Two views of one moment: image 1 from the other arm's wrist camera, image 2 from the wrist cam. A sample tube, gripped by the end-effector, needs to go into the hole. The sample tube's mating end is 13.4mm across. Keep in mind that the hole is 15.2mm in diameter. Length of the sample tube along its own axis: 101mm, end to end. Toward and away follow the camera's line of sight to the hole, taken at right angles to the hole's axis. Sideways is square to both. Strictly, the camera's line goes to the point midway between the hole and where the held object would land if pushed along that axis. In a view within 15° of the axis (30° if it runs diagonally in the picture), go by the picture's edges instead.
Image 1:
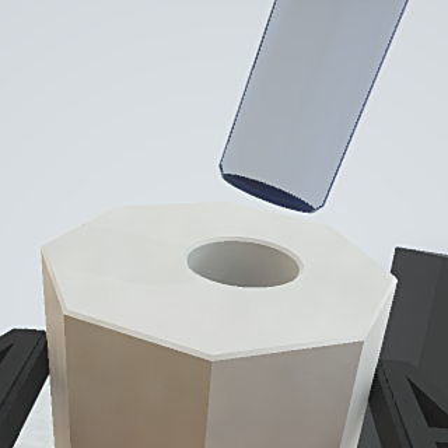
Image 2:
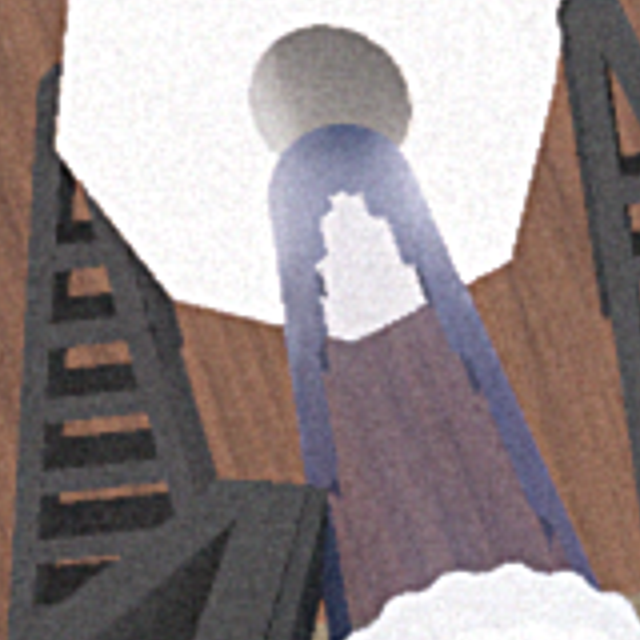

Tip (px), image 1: (268, 192)
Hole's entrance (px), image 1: (243, 260)
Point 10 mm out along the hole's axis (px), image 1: (251, 187)
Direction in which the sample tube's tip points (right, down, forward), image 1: [-0.34, 0.86, 0.39]
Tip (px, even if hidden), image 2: (342, 196)
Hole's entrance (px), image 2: (329, 106)
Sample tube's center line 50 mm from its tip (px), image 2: (397, 386)
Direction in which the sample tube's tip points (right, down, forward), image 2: [-0.19, -0.40, 0.90]
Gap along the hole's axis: 10.9 mm
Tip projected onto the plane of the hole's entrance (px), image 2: (360, 148)
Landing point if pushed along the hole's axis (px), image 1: (258, 275)
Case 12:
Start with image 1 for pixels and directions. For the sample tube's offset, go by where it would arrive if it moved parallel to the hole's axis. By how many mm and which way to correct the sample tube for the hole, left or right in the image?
2.2 mm left
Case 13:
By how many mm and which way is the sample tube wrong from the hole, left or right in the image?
2.2 mm right
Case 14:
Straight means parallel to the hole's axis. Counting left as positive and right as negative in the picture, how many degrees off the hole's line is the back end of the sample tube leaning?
-14°
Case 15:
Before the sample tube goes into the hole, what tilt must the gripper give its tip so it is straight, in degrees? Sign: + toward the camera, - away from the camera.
-9°
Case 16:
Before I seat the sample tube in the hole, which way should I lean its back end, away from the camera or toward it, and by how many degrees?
Toward the camera, by 9 degrees.
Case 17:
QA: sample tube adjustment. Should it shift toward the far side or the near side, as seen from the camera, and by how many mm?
Far side, 4.3 mm
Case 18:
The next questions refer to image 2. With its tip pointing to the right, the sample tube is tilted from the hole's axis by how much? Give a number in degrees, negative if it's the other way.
-8
